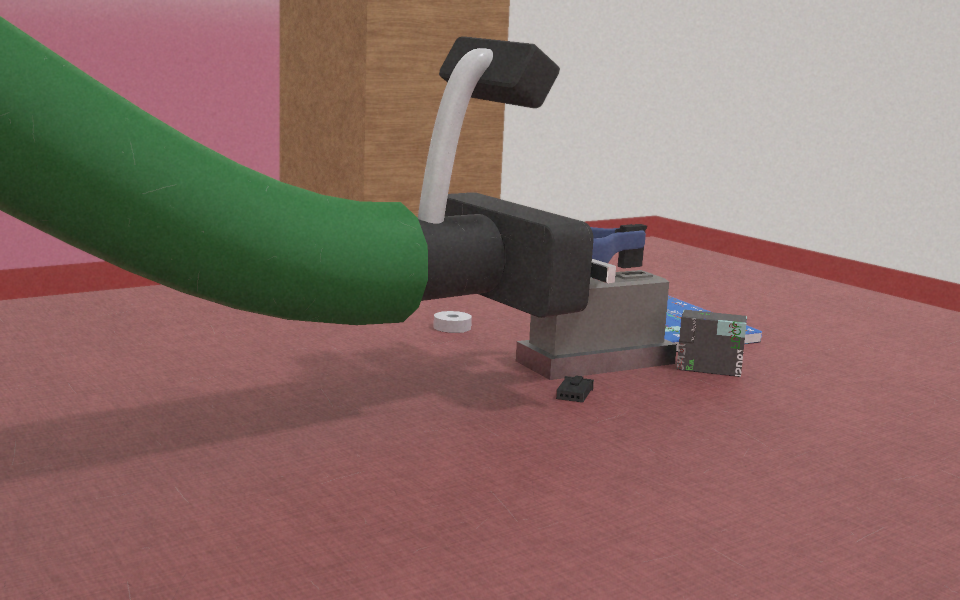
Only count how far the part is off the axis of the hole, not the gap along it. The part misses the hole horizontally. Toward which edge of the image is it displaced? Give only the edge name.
left
